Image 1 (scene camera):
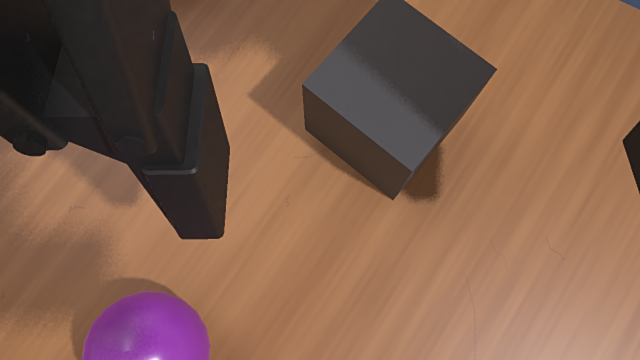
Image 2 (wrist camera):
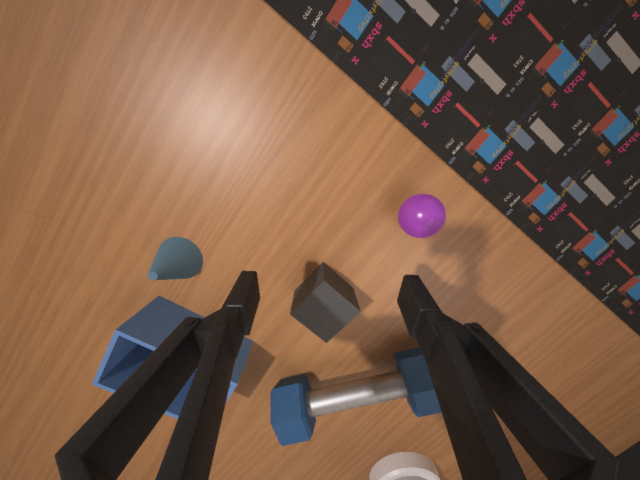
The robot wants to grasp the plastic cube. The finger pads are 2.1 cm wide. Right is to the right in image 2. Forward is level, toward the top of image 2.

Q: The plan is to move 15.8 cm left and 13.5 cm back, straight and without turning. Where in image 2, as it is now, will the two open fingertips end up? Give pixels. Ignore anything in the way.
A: (73, 440) and (189, 441)

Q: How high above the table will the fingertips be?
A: 7.8 cm

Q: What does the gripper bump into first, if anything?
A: Nothing

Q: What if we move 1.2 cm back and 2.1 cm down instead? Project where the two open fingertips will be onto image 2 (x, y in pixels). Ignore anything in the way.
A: (266, 286) and (389, 289)

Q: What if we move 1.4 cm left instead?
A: (237, 285) and (379, 288)
